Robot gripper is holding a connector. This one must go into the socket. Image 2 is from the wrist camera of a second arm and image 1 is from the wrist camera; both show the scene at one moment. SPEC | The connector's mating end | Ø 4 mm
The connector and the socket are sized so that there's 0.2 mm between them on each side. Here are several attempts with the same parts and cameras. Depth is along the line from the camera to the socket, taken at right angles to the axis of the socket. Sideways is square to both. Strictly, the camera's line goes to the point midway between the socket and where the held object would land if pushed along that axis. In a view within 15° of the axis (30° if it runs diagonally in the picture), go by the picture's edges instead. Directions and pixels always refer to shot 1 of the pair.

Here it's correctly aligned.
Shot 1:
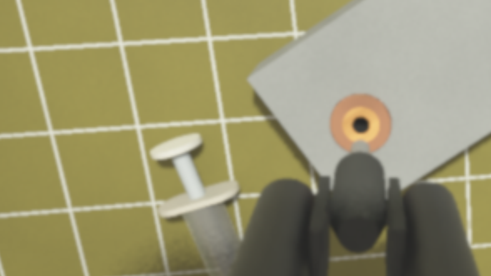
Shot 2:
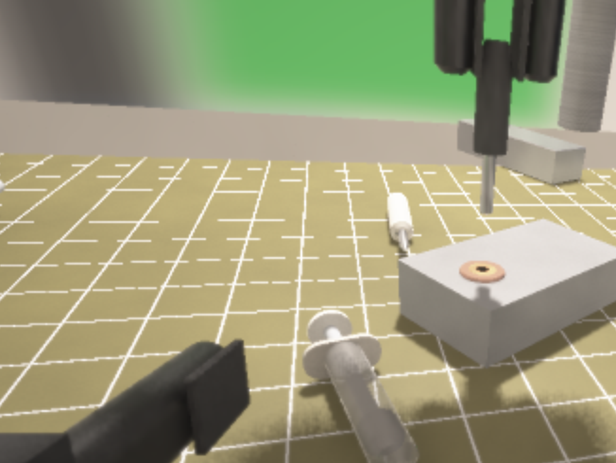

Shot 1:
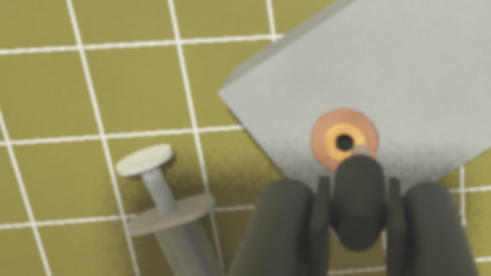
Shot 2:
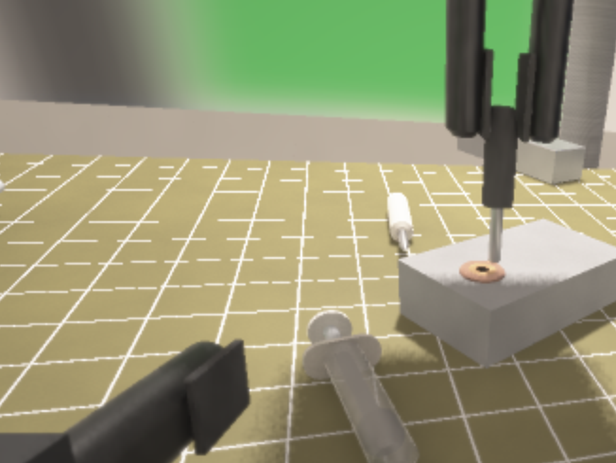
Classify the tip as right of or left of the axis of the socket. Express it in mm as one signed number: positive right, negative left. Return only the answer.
3.5

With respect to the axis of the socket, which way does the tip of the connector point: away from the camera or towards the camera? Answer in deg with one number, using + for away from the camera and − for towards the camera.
5.2
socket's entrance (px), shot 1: [344, 142]
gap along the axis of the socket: 2.9 mm

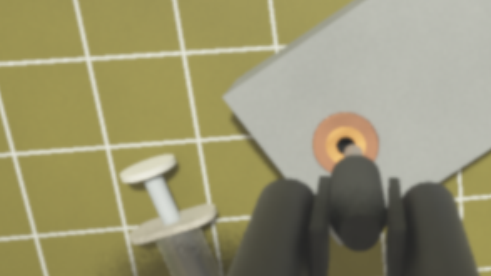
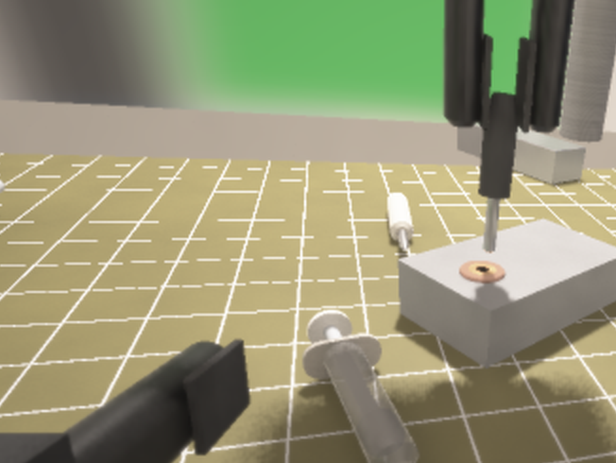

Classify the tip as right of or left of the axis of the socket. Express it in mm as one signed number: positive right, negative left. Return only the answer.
1.7

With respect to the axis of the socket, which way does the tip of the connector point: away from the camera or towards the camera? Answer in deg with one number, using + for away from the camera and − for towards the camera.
1.4
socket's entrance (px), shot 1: [345, 145]
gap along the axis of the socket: 6.2 mm

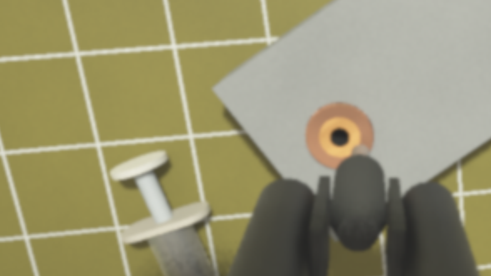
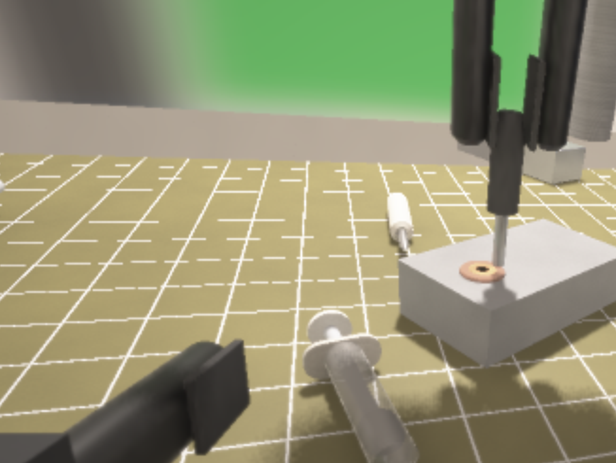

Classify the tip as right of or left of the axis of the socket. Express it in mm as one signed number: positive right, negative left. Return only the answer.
4.6

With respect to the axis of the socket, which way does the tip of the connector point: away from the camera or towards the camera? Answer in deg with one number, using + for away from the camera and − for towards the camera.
0.0
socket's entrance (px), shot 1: [339, 137]
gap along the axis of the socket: 2.5 mm

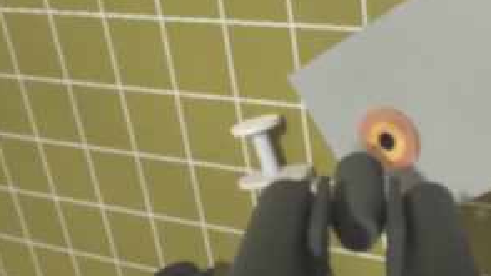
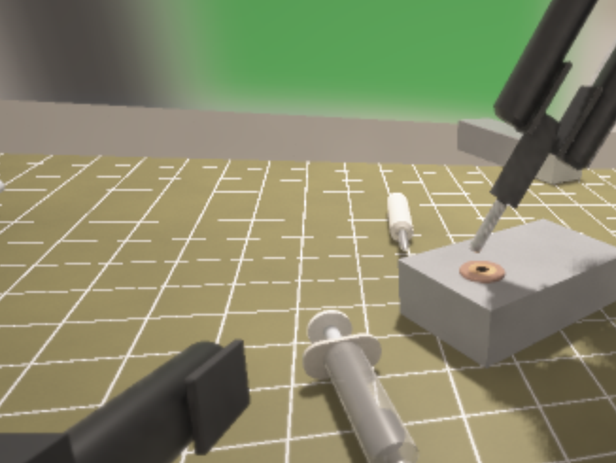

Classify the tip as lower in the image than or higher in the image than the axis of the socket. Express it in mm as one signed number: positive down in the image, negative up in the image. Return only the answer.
-2.3

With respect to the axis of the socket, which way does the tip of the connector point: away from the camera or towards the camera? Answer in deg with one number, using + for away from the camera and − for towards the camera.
26.4
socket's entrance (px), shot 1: [387, 141]
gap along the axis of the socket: 6.2 mm
